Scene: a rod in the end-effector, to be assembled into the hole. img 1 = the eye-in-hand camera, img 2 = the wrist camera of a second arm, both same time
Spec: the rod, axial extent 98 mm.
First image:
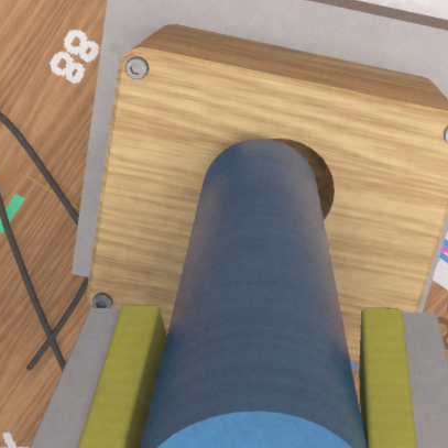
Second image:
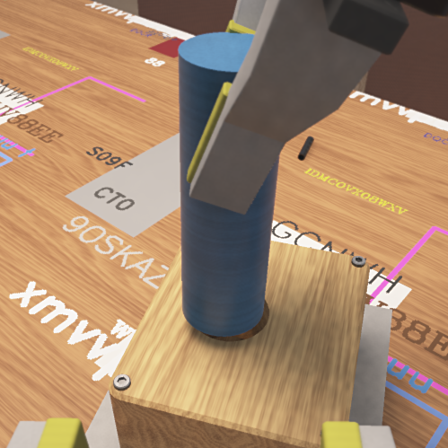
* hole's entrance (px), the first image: [278, 191]
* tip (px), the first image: [259, 193]
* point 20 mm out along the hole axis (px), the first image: [276, 221]
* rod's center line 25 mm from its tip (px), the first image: [259, 236]
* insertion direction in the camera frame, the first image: [0.01, -0.28, 0.96]
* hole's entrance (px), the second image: [229, 310]
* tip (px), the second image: [222, 306]
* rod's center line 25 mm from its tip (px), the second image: [225, 255]
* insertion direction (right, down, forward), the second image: [-0.02, 0.75, 0.66]
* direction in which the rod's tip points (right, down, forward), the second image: [-0.04, 0.78, 0.62]
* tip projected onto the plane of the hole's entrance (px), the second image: [222, 319]
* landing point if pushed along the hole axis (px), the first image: [261, 182]
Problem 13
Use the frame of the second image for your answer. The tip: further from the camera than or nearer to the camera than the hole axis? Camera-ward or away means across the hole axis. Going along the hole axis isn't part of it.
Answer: nearer
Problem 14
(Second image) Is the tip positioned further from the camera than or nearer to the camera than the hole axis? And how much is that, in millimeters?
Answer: 4.8 mm nearer
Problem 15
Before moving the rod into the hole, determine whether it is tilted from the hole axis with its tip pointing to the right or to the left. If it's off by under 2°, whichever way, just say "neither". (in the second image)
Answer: neither
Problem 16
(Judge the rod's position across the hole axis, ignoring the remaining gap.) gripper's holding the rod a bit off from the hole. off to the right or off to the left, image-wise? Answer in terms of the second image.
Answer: to the left
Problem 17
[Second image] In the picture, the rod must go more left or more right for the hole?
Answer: More right
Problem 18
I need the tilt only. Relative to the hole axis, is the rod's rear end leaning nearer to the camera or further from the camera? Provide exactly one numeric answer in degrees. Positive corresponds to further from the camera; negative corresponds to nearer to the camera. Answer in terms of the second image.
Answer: 3
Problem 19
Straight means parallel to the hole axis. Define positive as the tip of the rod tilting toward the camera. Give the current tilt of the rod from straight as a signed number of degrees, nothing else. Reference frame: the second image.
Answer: 3
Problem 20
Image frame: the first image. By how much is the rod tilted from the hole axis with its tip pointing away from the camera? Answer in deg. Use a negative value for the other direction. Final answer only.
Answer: -1
